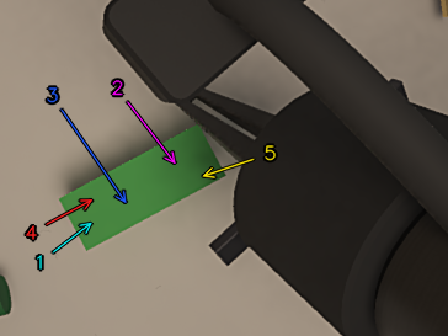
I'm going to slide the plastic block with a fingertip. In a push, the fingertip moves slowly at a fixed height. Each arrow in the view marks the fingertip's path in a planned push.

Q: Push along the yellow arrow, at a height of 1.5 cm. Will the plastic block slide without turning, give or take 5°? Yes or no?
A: Yes
